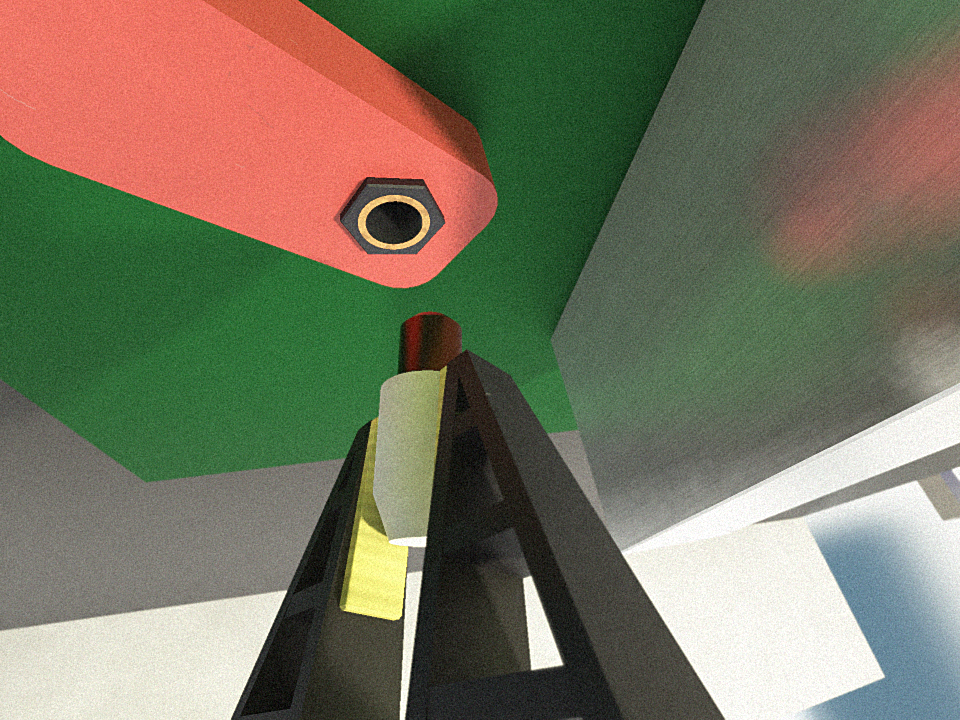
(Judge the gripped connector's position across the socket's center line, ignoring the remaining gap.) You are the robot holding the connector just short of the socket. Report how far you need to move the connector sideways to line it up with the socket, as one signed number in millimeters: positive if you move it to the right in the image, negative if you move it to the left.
-4.2 mm
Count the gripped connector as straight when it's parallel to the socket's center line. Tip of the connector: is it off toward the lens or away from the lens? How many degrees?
Toward the lens, 3°
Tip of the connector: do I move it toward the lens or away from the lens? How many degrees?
Away from the lens, 3°
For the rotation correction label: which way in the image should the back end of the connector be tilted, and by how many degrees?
Right, 9°
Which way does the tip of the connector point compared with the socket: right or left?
Right
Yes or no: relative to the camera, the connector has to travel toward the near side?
Yes
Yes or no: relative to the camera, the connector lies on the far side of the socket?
Yes
